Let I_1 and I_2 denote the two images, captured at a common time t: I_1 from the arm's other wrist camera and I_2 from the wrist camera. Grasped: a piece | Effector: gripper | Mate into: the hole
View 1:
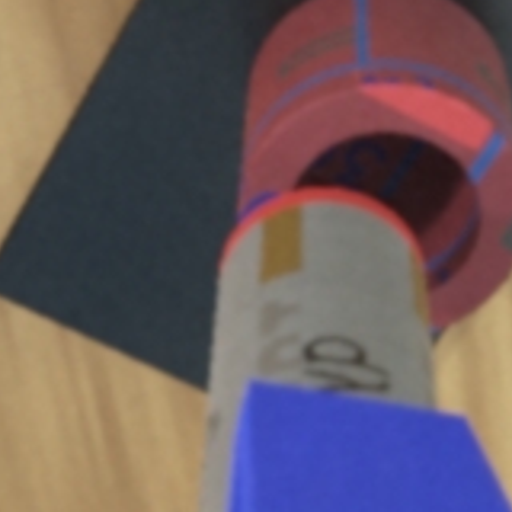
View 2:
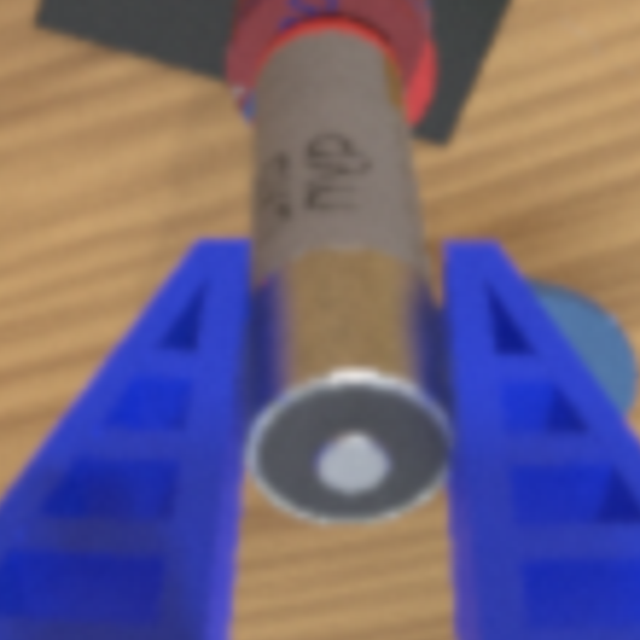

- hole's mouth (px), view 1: (384,219)
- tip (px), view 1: (322,278)
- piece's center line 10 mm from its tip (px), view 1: (322,332)
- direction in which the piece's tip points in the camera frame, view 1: [0.00, -0.44, 0.90]
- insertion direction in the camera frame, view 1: [0.01, -0.48, 0.88]
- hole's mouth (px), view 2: (331,74)
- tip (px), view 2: (327,83)
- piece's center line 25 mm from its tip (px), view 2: (335,197)
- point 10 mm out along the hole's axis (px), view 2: (329,112)
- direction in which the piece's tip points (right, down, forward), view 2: [-0.04, -0.48, 0.88]
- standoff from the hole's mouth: 13.1 mm
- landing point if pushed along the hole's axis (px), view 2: (329,34)
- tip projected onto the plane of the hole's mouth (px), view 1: (322,209)

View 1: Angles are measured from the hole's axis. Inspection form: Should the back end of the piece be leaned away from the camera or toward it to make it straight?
The back end should be leaned 3° away from the camera.

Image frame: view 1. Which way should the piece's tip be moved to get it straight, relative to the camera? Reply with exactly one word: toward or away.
toward

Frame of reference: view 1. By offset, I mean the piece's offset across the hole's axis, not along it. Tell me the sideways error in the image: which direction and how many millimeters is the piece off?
Left, 5.8 mm

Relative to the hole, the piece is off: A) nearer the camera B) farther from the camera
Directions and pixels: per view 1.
A

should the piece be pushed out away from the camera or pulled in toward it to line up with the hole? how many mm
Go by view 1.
pushed out away from the camera, 1.1 mm
